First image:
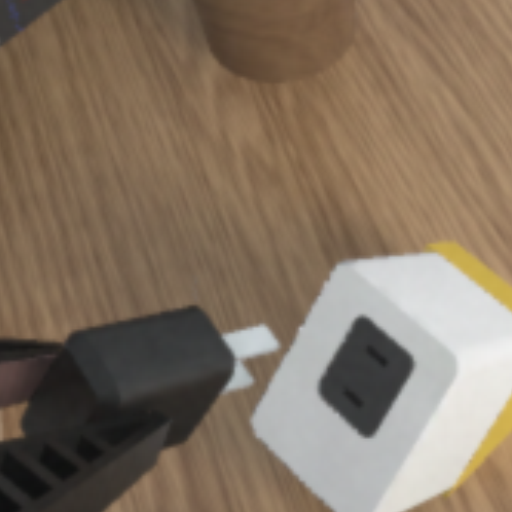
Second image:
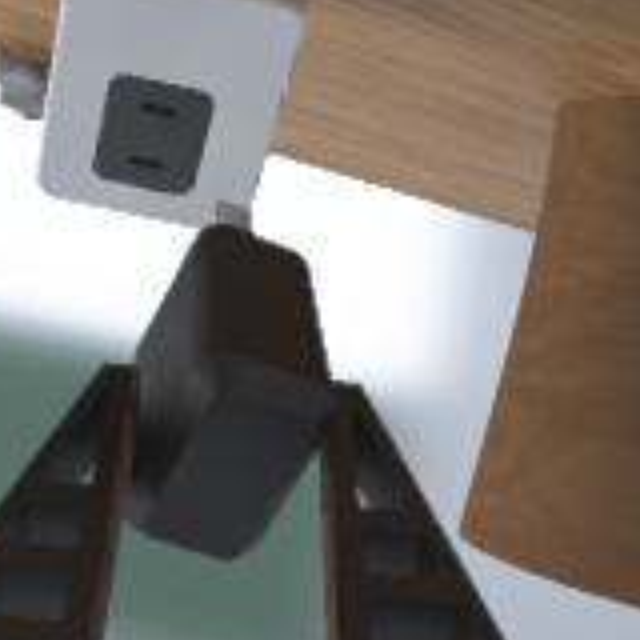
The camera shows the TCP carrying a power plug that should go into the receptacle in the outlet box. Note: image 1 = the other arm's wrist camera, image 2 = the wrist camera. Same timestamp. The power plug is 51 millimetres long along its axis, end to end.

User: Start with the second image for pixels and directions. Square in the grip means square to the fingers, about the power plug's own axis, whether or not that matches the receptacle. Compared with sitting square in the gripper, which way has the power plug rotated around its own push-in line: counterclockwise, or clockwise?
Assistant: It has rotated clockwise, by 21 degrees.
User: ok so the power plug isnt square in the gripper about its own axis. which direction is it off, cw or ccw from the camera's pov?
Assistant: cw
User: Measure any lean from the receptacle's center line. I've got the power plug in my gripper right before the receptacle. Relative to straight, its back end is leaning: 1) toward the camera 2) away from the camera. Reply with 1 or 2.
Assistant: 1
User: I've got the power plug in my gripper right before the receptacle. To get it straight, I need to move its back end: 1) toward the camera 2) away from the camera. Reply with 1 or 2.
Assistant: 2
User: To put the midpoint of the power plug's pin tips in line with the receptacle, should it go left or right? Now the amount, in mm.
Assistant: 14 mm left
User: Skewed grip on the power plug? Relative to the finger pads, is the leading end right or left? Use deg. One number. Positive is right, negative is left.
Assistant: -4
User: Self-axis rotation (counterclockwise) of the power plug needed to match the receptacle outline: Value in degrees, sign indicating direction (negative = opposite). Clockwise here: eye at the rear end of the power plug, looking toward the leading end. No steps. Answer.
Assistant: +11
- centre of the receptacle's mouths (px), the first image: [364, 376]
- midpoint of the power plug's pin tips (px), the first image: [259, 354]
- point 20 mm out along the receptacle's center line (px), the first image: [314, 390]
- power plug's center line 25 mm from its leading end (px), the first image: [169, 380]
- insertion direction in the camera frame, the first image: [0.44, 0.01, 0.90]
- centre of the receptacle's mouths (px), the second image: [152, 137]
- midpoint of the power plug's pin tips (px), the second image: [218, 237]
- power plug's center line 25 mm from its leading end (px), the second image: [222, 335]
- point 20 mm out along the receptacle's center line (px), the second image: [138, 203]
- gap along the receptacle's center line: 24 mm
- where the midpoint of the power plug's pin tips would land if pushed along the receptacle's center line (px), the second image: [226, 152]
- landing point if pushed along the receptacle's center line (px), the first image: [323, 341]
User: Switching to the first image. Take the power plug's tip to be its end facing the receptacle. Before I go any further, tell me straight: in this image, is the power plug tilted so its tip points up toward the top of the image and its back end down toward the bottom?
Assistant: Yes
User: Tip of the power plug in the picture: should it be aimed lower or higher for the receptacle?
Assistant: lower
